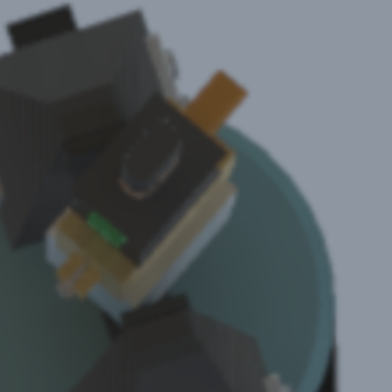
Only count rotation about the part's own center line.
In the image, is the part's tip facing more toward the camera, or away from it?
toward
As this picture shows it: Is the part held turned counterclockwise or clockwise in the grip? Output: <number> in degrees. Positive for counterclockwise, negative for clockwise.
31
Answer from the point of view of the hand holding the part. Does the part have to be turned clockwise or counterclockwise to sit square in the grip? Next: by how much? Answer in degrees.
31° counterclockwise
